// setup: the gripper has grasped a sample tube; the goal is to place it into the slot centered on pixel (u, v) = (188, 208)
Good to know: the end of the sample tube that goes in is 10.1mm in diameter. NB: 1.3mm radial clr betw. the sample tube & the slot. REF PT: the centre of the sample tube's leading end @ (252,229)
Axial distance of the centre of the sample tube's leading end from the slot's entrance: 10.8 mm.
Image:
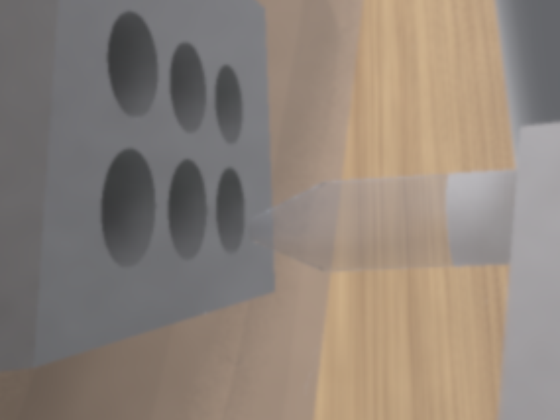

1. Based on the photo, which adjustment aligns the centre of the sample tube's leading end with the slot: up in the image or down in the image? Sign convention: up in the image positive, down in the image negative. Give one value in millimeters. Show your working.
Tip at (252,229), slot at (188,208)
Gap along the axis ≈ 10.8 mm
Pushed straight in, it lands at (165,240)
Its miss has a component of 28.5 px down in the image
Scale that way ≈ 8.39 px/mm
Offset = 28.5 / 8.39 = 3.4 mm
Answer: 3.4

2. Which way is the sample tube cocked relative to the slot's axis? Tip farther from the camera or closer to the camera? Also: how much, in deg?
Farther, 4°

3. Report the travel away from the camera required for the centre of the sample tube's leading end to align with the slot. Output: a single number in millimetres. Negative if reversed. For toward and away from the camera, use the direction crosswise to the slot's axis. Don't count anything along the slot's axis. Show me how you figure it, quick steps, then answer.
Tip at (252,229), slot at (188,208)
Gap along the axis ≈ 10.8 mm
Pushed straight in, it lands at (165,240)
Its miss has a component of 23.7 px closer to the camera
Scale that way ≈ 3.33 px/mm
Offset = 23.7 / 3.33 = 7.1 mm
Answer: 7.1

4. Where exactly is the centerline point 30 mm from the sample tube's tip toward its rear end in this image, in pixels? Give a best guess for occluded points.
(503,216)

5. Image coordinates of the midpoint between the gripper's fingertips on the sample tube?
(558,205)

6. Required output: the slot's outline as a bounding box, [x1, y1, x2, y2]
[168, 159, 206, 260]

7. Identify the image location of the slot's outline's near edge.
(168,210)

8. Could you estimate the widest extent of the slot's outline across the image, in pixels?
101 px

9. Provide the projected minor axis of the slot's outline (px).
39 px

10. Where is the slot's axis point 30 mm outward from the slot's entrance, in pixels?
(414,180)
